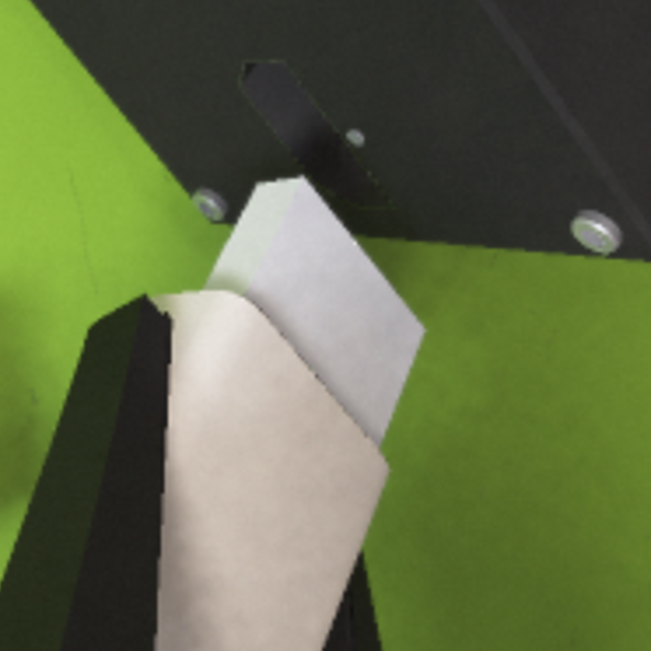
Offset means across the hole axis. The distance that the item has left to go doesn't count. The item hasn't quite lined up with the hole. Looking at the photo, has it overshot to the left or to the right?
It has overshot to the right.
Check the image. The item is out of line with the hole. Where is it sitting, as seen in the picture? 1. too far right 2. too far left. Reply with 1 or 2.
1
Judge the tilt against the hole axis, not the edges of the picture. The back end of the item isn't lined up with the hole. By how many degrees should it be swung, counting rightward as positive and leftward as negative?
-6.7°
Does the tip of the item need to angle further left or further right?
Further right
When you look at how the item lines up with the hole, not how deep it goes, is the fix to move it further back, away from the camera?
Yes
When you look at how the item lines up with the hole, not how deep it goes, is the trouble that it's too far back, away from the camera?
No
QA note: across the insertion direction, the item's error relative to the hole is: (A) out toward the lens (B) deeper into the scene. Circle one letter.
A
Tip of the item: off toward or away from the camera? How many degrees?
Away, 8.9°
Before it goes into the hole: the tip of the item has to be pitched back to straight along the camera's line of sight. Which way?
Toward the lens
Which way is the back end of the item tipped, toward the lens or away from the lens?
Toward the lens
